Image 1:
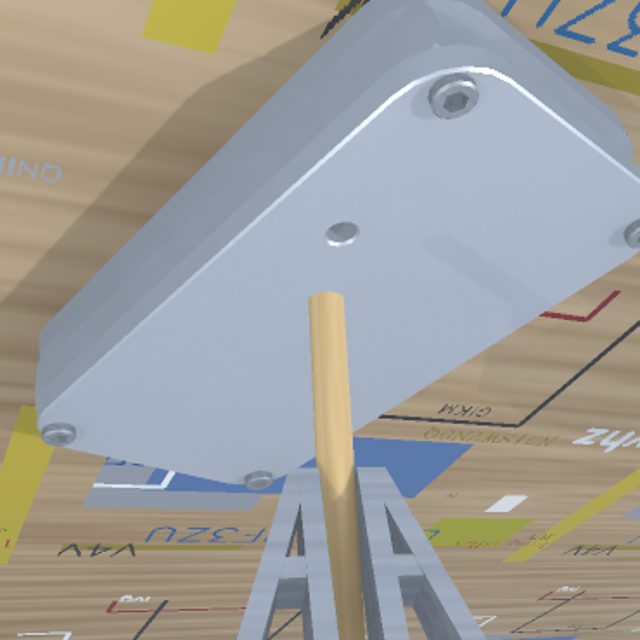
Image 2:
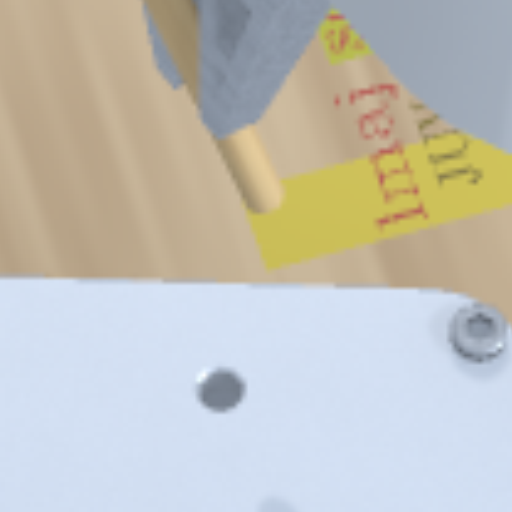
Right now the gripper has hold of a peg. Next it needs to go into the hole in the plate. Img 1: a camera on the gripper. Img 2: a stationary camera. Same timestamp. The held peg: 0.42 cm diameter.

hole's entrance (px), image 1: (342, 234)
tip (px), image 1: (326, 299)
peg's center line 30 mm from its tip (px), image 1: (340, 560)
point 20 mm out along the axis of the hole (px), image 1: (371, 352)
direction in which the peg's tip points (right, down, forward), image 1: [-0.03, -0.91, 0.41]
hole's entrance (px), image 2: (220, 389)
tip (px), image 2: (263, 194)
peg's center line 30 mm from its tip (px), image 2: (191, 46)
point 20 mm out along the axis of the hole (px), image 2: (218, 292)
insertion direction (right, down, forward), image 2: [-0.04, 0.37, 0.93]
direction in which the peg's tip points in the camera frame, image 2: [0.19, 0.33, 0.93]
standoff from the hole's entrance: 19 mm
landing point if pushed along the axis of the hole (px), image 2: (264, 286)
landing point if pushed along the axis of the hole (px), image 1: (300, 185)
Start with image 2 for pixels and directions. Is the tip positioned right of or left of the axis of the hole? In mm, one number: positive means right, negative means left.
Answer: 5
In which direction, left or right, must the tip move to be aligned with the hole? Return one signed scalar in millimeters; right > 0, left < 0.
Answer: -5
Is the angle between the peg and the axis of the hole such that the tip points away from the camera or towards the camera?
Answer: away
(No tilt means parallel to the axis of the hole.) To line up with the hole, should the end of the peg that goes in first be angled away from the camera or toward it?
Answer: toward
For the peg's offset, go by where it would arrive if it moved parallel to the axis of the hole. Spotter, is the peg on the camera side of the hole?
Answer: No
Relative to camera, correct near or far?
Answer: Near
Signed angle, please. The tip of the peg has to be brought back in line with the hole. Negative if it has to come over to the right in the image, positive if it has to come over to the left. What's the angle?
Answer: 13°
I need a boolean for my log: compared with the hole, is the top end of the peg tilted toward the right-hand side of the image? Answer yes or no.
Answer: no
